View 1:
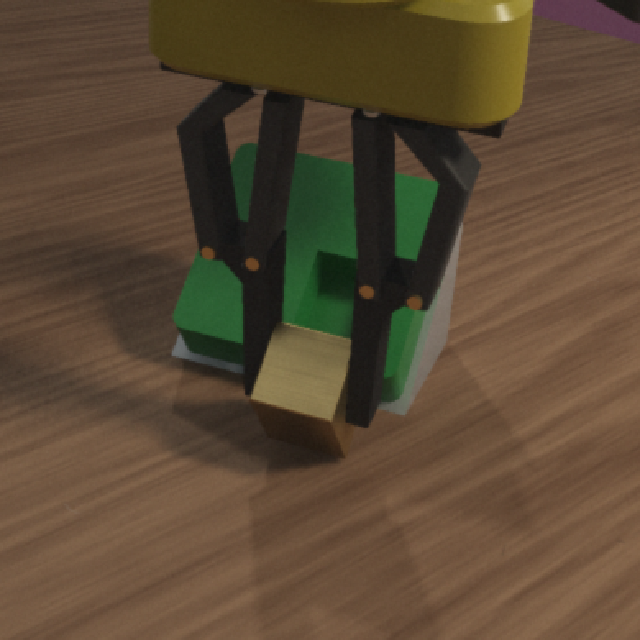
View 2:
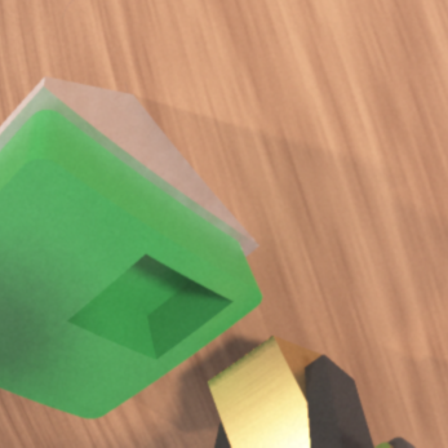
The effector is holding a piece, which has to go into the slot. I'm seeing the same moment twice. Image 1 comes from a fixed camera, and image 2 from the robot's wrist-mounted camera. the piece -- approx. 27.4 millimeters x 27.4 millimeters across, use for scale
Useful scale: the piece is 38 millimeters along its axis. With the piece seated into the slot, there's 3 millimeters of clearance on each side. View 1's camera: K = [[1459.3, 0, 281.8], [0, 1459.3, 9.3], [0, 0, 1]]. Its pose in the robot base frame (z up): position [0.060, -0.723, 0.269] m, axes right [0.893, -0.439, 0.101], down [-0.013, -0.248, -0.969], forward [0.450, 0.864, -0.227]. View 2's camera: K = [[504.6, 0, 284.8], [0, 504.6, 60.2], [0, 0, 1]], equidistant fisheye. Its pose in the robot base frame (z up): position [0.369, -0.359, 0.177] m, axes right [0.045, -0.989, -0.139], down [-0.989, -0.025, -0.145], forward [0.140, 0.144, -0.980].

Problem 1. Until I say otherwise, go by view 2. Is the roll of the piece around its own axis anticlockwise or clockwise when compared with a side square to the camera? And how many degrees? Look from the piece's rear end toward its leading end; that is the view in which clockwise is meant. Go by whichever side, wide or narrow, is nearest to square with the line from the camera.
anticlockwise, 28°
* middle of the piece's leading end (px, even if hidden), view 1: [319, 410]
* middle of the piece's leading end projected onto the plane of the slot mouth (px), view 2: [258, 350]
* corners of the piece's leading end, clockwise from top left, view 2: [209, 379], [272, 335], [319, 353], [260, 394]
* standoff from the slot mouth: 7.2 mm
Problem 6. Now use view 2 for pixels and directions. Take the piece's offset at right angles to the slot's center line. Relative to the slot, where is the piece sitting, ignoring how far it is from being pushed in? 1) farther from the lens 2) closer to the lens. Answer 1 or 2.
1
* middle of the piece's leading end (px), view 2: [266, 367]
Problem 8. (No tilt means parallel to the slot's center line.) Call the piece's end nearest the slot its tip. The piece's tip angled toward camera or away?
toward
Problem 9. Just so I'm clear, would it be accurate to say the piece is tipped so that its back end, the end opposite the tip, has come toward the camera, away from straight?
No
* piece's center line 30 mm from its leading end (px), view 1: [306, 379]
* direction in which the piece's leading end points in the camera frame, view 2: [-0.37, -0.40, 0.84]
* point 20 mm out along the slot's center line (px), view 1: [342, 276]
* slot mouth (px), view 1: [348, 301]
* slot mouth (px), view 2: [151, 313]
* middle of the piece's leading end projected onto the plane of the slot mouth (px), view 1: [321, 417]
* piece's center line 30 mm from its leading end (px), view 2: [303, 445]
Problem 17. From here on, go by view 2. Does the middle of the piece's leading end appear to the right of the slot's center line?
yes
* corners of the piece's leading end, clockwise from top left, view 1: [294, 364], [367, 383], [345, 458], [270, 437]
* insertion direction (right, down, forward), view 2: [-0.35, -0.38, 0.86]
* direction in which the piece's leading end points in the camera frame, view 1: [0.16, 0.56, 0.82]
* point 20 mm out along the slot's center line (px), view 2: [164, 371]
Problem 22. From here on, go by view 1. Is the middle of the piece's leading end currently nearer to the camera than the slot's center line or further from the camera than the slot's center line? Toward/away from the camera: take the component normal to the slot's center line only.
nearer
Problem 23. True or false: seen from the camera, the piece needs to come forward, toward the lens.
False
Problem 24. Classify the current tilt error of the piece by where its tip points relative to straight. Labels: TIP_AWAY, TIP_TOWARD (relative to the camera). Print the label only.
TIP_AWAY
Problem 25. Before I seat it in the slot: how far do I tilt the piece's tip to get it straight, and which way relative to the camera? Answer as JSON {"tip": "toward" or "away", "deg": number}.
{"tip": "toward", "deg": 2}
